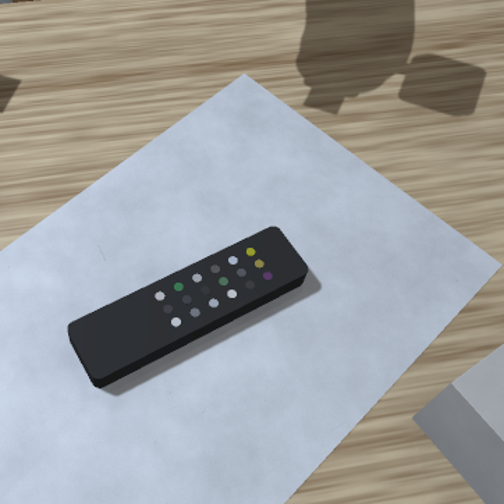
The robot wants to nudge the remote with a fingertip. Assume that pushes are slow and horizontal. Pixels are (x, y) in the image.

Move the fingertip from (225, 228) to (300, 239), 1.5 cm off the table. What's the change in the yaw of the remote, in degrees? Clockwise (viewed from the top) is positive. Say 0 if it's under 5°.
10
